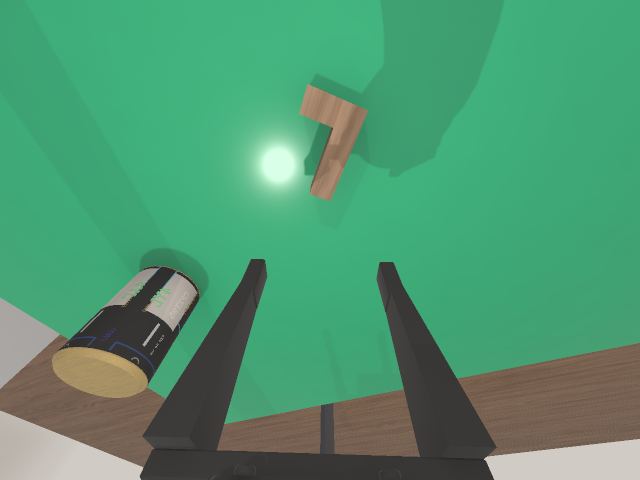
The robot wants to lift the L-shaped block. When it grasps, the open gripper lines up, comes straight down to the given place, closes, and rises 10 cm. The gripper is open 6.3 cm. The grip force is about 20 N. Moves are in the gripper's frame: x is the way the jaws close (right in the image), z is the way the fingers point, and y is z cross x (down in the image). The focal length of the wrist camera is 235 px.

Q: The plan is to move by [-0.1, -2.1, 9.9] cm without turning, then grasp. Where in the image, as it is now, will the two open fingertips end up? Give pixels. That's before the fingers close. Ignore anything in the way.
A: [286, 177] and [358, 179]

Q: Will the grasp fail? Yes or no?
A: No

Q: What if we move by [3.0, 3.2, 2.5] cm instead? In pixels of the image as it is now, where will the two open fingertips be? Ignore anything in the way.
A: [319, 281] and [406, 283]

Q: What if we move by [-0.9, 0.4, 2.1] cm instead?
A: [259, 251] and [356, 254]

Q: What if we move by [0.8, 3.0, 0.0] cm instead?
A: [284, 305] and [383, 307]

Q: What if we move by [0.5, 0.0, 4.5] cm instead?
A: [287, 228] and [373, 230]
